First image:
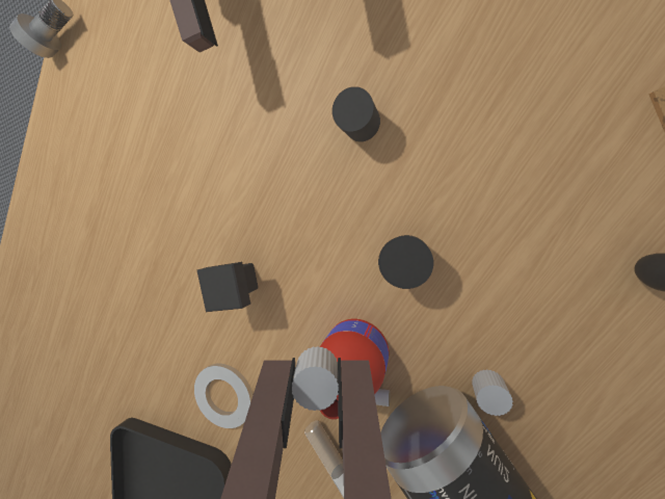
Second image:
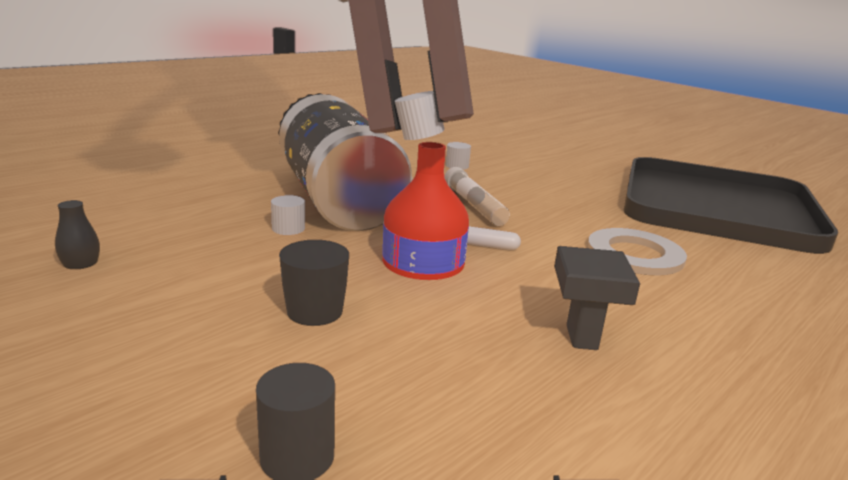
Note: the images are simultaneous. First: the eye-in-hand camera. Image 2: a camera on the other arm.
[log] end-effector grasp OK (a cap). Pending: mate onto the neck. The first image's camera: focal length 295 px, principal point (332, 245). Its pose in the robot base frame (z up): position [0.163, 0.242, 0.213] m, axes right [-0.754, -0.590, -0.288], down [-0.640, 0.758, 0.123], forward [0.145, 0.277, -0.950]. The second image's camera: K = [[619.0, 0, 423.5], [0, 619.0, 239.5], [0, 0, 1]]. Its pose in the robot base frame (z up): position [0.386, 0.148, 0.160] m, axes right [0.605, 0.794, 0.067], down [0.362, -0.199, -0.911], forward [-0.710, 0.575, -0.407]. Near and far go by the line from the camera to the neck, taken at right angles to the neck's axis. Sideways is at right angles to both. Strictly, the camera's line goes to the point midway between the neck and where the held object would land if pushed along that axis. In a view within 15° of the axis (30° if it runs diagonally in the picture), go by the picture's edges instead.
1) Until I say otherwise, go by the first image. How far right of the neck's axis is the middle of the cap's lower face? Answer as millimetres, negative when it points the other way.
-16.0

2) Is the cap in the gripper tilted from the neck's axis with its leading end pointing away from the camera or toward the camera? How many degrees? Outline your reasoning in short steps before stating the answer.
Leading end at (317, 366)
10 mm back along its center line: (316, 377)
If it were straight, that would be at (310, 377)
The difference has a component of 2.6 px toward the camera
At about 1.87 px/mm, that's 2.6 / 1.87 = 1.4 mm
Its tail end leans asin(1.4 / 10) = 8° that way, so its leading end points away from the camera
Final answer: Away, 8°

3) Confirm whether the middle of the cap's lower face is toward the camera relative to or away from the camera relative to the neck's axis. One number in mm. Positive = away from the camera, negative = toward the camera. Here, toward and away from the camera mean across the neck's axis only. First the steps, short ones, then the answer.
The first image: leading end at (317, 366), neck at (330, 407)
The second image: leading end at (424, 134), neck at (432, 145)
Let g be the gap along the axis, d the offset away from the first image's camera, and s the offset to the right in the first image
s ≈ -16.0 mm
In the first image it looks -12.7 mm out along the axis: 0.64 g + 0.77 d + 0.05 s = -12.7
In the second image it looks 5.1 mm out along the axis: 0.96 g + 0.21 d + 0.17 s = 5.1
Solving: g = 14.1 mm, d = -27.2 mm
Final answer: -27.2

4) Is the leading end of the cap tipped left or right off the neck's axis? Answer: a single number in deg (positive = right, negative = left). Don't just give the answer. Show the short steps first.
Leading end at (317, 366)
10 mm back along its center line: (316, 377)
If it were straight, that would be at (310, 377)
The difference has a component of 5.5 px right
At about 2.19 px/mm, that's 5.5 / 2.19 = 2.5 mm
Its tail end leans asin(2.5 / 10) = 14° that way, so its leading end points left
Final answer: -14
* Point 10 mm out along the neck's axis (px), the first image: (325, 419)
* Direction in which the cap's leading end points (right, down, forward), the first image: [0.00, -0.12, 0.99]
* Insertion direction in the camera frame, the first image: [0.29, -0.12, 0.95]
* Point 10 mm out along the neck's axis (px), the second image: (433, 127)
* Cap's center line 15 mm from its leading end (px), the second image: (417, 103)
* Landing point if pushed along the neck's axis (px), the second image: (422, 161)
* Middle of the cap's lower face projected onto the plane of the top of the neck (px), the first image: (325, 353)
